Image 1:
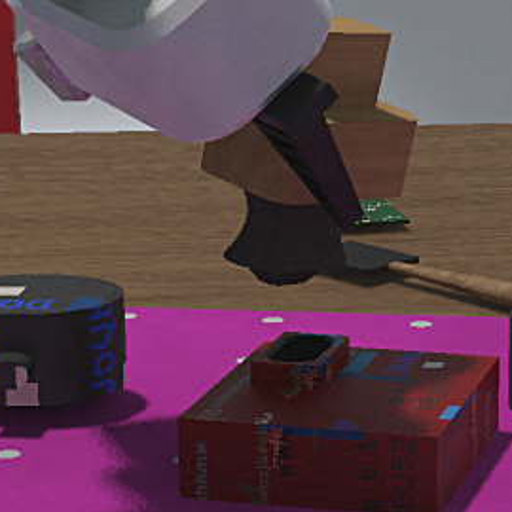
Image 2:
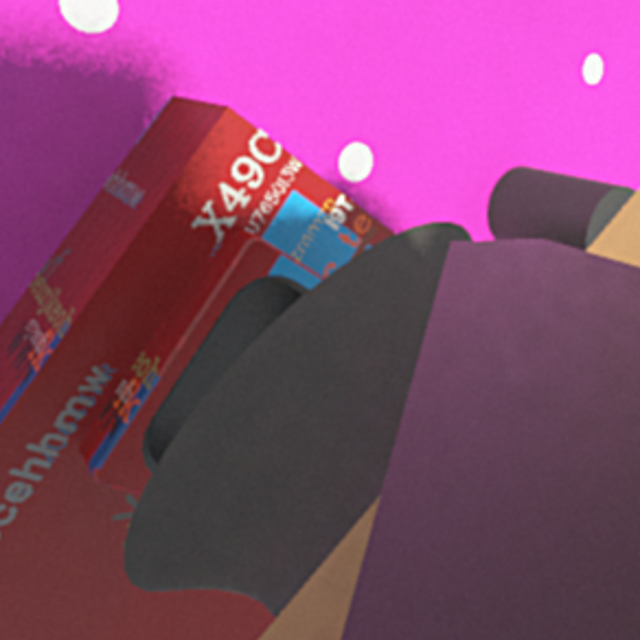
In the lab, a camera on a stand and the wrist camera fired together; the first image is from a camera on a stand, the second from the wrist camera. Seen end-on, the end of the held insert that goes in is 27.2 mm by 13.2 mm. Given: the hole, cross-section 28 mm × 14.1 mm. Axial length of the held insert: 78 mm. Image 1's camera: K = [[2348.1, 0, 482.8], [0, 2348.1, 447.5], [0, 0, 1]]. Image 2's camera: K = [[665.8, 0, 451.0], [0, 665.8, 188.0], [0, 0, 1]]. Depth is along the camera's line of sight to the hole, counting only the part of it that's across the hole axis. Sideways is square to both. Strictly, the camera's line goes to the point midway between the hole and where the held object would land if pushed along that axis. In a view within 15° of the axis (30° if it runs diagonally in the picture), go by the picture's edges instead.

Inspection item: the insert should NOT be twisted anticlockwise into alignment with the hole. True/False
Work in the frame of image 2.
False
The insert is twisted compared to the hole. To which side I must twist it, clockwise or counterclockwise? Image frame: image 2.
Counterclockwise
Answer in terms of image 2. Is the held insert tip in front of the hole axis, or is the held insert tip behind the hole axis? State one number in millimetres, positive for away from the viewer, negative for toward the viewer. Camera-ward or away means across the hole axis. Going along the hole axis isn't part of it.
-9.5
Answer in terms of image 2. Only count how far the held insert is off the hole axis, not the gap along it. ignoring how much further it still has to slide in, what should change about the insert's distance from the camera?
make it farther
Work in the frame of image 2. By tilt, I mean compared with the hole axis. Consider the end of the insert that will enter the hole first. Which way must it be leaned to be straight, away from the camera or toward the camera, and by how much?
Away from the camera, 12°
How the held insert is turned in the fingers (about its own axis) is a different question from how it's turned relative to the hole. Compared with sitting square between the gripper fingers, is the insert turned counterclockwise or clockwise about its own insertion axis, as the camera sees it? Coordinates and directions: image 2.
Counterclockwise
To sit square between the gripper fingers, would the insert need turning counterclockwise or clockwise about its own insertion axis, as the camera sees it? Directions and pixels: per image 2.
Clockwise
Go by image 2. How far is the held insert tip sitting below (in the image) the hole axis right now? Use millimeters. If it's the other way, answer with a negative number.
-6.3
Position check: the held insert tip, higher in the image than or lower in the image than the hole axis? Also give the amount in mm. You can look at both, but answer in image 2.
Higher, 6.3 mm
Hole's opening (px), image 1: (300, 348)
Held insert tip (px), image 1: (281, 280)
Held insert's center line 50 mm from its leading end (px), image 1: (315, 117)
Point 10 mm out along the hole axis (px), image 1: (300, 315)
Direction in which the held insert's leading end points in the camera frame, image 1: [-0.23, 0.92, 0.33]
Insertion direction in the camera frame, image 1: [-0.01, 0.95, 0.31]
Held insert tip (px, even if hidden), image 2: (292, 352)
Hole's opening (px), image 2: (239, 380)
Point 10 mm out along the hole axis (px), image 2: (272, 411)
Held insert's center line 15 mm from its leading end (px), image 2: (389, 415)
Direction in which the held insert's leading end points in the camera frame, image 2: [-0.77, -0.26, 0.59]
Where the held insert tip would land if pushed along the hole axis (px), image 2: (228, 303)
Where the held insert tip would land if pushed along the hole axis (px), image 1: (282, 339)
